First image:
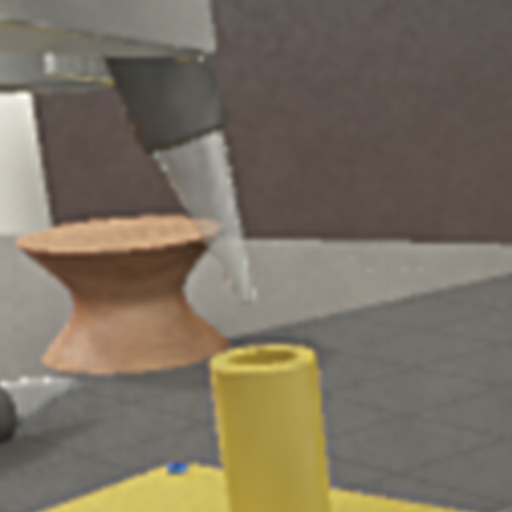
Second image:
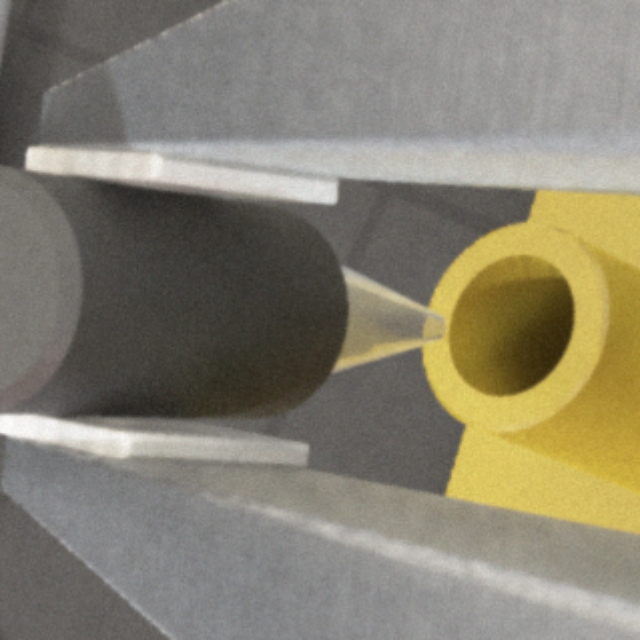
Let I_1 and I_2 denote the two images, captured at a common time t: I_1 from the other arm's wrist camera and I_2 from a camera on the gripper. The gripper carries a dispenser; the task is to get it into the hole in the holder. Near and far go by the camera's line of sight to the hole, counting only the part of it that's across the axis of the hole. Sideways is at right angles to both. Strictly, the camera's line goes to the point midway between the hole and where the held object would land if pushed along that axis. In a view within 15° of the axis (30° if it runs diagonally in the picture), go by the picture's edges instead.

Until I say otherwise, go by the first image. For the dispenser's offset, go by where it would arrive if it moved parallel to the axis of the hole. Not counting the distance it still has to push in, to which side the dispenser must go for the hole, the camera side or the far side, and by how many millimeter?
To the camera side, 2.4 mm.

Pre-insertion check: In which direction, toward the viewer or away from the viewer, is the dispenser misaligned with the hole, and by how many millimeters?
Away from the viewer, 2.4 mm

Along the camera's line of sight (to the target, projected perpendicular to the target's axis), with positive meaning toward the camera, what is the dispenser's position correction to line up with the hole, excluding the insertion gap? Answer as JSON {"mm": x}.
{"mm": 2.4}

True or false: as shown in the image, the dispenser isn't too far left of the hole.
False

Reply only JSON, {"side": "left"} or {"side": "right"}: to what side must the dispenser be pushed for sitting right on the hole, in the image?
{"side": "right"}

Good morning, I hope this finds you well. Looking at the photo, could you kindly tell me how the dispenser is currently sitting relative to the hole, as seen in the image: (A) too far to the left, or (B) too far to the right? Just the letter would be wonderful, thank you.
A

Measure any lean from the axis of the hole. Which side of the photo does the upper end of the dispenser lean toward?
The left.
